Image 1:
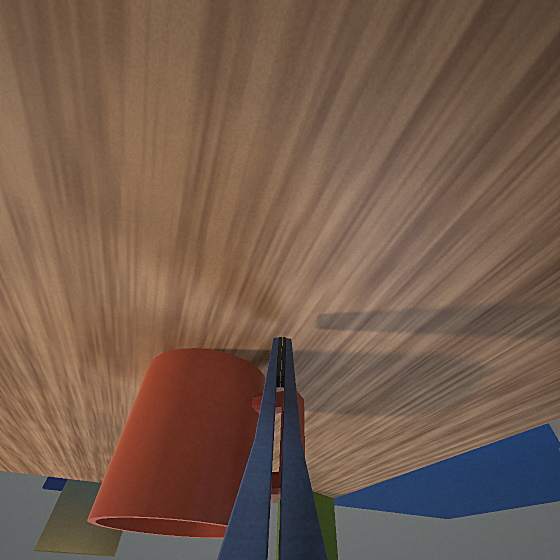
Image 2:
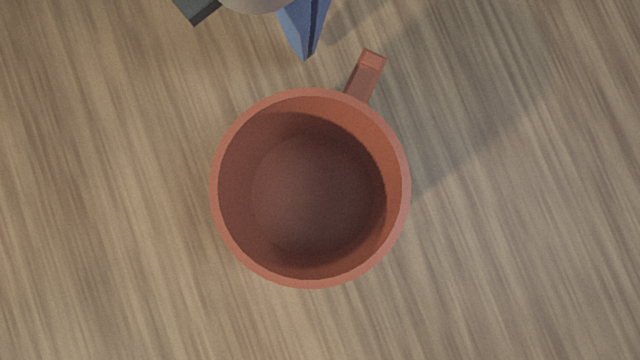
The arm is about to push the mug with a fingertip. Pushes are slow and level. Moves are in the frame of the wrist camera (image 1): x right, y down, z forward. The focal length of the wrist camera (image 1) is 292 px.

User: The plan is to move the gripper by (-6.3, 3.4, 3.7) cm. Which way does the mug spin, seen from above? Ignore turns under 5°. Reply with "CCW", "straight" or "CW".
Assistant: CCW
